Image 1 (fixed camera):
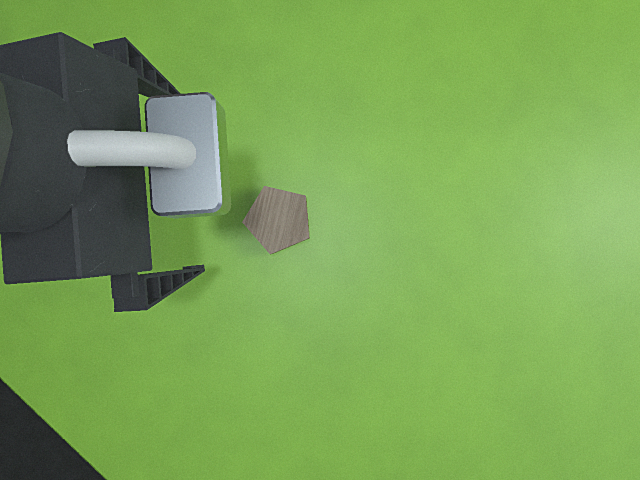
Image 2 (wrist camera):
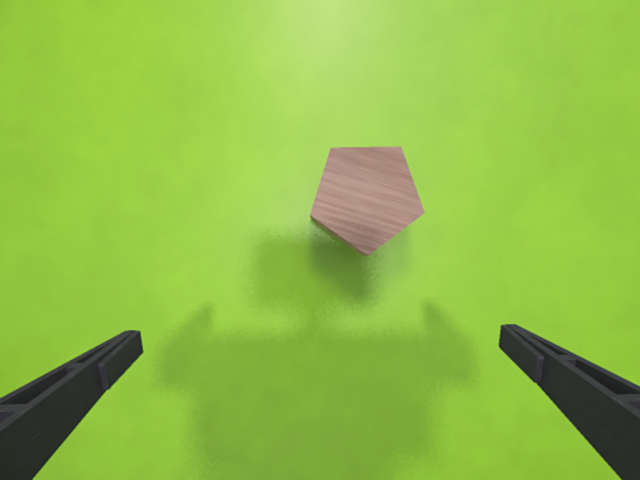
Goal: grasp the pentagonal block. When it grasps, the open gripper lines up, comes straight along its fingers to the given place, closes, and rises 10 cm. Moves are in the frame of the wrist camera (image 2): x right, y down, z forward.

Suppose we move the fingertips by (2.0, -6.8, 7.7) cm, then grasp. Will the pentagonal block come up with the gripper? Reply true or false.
true

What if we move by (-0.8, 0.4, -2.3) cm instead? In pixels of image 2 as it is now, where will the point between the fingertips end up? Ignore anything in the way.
(285, 388)

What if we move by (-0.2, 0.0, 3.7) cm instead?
(314, 310)

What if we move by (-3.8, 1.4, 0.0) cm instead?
(191, 385)

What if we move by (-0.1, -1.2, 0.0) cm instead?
(318, 297)
